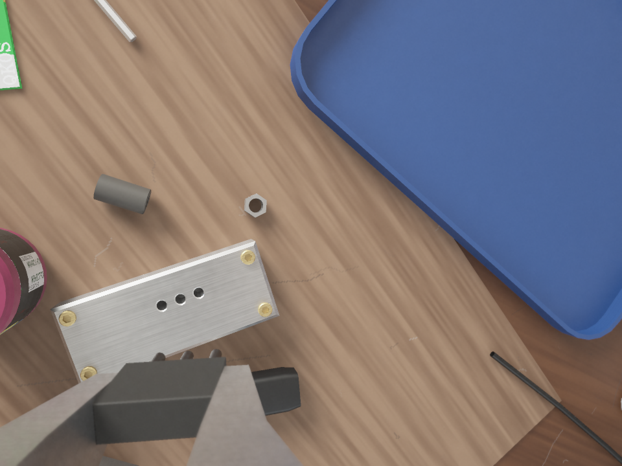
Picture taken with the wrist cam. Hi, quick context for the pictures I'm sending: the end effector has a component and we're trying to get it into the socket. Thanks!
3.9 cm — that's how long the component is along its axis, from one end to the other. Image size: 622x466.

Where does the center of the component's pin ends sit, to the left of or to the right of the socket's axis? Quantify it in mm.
right, 3 mm
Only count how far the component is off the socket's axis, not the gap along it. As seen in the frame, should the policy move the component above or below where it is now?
Above
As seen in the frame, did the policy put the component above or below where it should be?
Below
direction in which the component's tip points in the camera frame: [-0.07, -0.10, 0.99]
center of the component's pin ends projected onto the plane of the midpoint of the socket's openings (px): (188, 307)
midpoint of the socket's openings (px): (180, 299)
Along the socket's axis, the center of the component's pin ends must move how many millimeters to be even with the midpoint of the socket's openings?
Hard to tell from nearly end-on: probably 67 to 90 mm. A side view would help.
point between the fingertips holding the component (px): (175, 382)
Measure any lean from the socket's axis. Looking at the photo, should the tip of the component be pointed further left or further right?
It should be pointed further left.
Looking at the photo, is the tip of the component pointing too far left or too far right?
It's pointing too far right.
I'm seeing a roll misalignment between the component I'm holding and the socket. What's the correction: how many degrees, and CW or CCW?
15° CCW
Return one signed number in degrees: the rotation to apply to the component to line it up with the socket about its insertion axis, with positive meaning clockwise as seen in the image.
-15
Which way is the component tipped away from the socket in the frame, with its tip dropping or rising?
rising
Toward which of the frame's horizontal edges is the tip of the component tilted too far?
Toward the top edge
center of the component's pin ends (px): (188, 355)
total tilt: 10°
